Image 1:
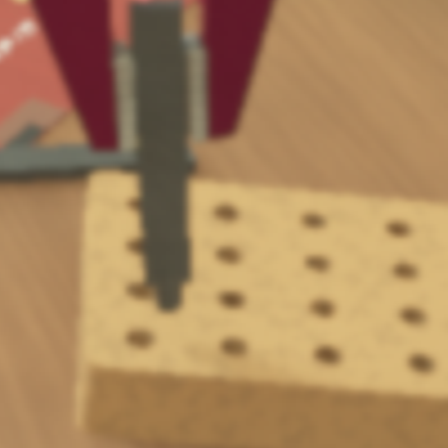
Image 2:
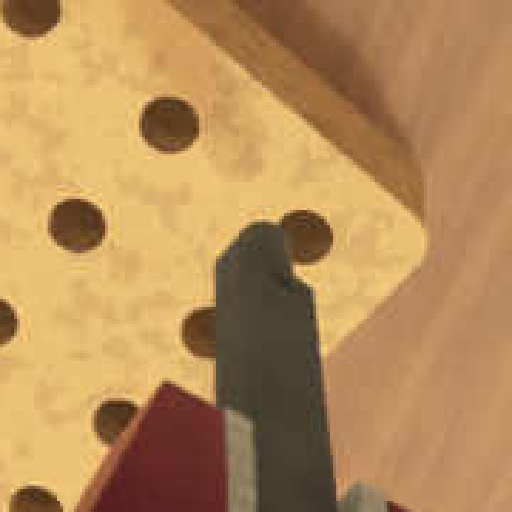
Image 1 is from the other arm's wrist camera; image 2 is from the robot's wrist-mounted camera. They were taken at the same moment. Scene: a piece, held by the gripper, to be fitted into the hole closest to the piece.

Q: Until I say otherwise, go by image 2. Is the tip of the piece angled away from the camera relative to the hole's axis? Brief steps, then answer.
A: If it were straight, the piece would be seen about 24° from end-on
It's seen about 31° from end-on
Its back end leans 31 - 24 = 7° away from the camera, so its tip points toward the camera
=> No
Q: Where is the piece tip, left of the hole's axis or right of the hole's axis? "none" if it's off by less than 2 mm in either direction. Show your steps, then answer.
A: Tip at (262, 243), hole at (303, 237)
Gap along the axis ≈ 6.5 mm
Pushed straight in, it lands at (269, 212)
Its miss has a component of 37.8 px left
Scale that way ≈ 11.81 px/mm
Offset = 37.8 / 11.81 = 3.2 mm
=> Left
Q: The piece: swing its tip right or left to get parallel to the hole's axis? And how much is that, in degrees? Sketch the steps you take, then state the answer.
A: Tip at (262, 243)
30 mm back along its center line: (276, 492)
If it were straight, that would be at (219, 441)
The difference has a component of 65.2 px right
At about 16.28 px/mm, that's 65.2 / 16.28 = 4.0 mm
Its back end leans asin(4.0 / 30) = 8° that way, so its tip points left
=> Right, 8 degrees
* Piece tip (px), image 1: (169, 305)
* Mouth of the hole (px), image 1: (141, 338)
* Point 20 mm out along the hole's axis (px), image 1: (156, 230)
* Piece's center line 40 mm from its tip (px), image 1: (158, 65)
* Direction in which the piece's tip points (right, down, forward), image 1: [0.07, 0.69, 0.72]
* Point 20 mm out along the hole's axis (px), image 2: (286, 348)
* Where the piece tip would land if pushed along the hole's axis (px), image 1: (163, 339)
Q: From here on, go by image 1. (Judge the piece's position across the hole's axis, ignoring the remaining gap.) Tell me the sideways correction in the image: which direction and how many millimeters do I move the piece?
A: Left, 3.6 mm
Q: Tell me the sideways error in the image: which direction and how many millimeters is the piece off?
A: Right, 3.6 mm
